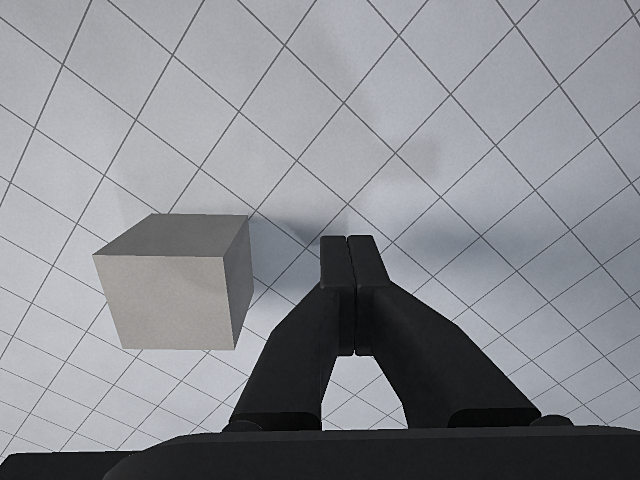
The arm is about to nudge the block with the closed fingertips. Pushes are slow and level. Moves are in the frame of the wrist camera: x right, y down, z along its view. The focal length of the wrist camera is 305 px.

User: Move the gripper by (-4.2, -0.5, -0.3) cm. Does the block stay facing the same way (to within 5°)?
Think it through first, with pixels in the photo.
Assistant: The push goes from (346, 266) to (214, 251).
In the photo, it goes mostly left.
The center of mass is at (190, 276). Projected to the push's height, it's at (182, 287).
The push's line passes above the center of mass.
Pushing left, above the center of mass, turns it counterclockwise.
Answer: No

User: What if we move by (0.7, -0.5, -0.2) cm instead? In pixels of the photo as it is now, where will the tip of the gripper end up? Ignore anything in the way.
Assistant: (368, 251)

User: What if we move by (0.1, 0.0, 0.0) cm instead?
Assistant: (348, 266)

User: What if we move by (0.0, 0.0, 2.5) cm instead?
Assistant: (340, 260)

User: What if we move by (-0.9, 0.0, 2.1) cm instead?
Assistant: (319, 261)

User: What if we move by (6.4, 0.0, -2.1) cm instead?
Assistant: (604, 273)

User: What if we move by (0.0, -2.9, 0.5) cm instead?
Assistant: (344, 180)
